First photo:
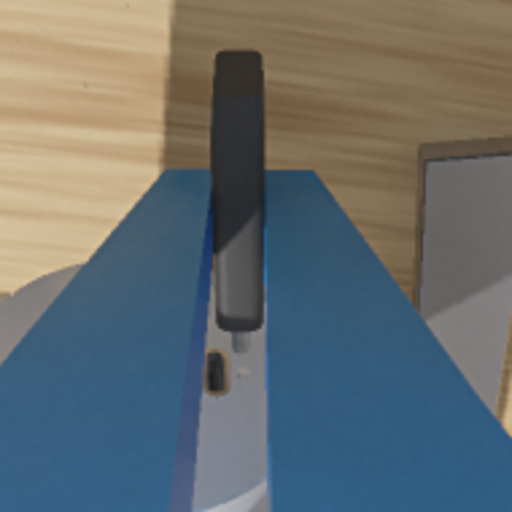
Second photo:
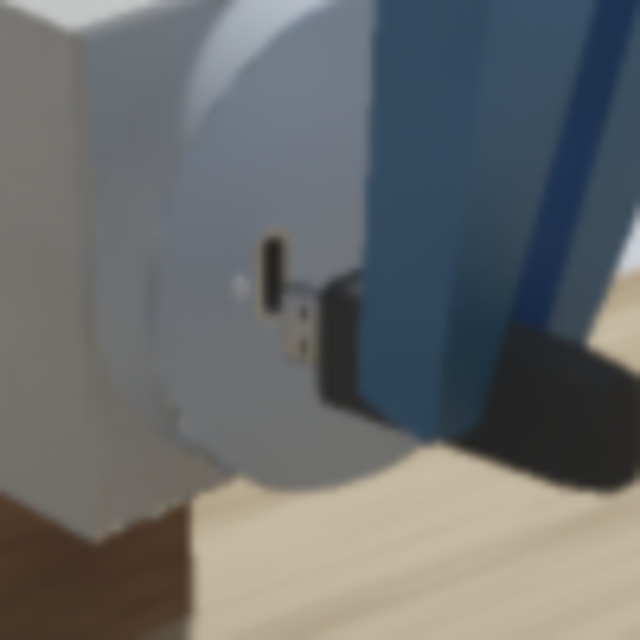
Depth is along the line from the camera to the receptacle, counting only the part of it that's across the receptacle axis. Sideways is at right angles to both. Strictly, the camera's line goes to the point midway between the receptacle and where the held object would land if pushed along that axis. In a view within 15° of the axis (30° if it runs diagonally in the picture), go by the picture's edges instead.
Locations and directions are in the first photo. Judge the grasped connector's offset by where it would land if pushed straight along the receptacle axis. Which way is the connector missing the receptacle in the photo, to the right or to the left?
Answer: It's missing it to the right.
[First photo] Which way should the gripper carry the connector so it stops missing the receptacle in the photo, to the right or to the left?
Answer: It should carry it to the left.
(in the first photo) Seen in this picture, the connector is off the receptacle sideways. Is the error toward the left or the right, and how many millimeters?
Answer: Toward the right, 3.1 mm
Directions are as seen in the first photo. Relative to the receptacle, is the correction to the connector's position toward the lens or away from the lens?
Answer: Toward the lens
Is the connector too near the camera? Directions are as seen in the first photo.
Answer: No
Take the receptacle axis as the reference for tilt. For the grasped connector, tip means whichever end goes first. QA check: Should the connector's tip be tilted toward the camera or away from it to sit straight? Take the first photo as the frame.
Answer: The tip should be tilted 2° toward the camera.
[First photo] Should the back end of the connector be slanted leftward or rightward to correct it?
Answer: It should be slanted rightward.
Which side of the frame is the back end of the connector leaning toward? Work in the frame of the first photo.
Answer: Left
